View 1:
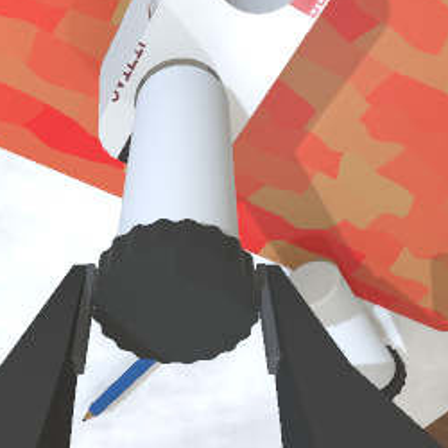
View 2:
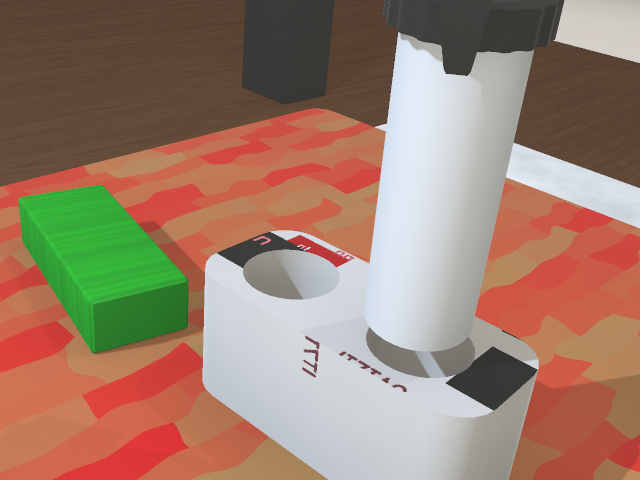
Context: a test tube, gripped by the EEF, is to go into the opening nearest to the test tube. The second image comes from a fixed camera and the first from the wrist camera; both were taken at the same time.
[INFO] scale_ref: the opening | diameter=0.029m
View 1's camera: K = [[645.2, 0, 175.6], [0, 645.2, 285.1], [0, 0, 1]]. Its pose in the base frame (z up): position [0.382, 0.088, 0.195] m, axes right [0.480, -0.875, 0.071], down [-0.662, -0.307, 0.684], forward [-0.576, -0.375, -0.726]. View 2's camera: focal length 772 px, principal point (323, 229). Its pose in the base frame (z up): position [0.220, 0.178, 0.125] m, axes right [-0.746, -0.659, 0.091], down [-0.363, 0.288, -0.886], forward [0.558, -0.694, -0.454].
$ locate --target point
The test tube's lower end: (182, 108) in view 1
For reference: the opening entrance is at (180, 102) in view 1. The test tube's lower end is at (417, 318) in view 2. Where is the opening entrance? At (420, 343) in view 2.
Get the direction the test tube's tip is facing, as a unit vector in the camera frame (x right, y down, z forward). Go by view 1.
[0.02, -0.69, 0.73]

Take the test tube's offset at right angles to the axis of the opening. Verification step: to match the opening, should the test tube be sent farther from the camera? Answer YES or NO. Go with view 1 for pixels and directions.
YES

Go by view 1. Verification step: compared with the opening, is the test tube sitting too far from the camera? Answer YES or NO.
NO

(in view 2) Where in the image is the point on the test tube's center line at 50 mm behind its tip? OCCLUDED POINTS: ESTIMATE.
(447, 145)

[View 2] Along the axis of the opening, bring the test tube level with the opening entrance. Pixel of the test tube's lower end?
(413, 341)

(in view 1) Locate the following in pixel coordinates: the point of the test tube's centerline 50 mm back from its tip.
(179, 206)

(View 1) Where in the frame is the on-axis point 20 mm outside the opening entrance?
(185, 135)

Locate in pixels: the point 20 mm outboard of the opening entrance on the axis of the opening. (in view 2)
(432, 278)

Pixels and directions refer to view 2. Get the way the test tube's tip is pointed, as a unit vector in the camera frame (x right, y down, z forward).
[-0.07, 0.84, 0.54]

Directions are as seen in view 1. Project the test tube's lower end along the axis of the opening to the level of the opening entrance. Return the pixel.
(180, 96)

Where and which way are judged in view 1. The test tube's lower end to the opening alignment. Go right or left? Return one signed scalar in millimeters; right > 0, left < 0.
-0.4

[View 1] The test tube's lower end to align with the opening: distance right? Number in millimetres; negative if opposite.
-0.4

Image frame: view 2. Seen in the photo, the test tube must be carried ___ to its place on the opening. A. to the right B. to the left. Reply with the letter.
A

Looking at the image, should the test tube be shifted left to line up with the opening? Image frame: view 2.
No

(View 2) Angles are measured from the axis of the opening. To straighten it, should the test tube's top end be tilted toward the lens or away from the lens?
Away from the lens, 6 degrees.

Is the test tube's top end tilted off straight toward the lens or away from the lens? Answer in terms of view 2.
Toward the lens, 6 degrees.
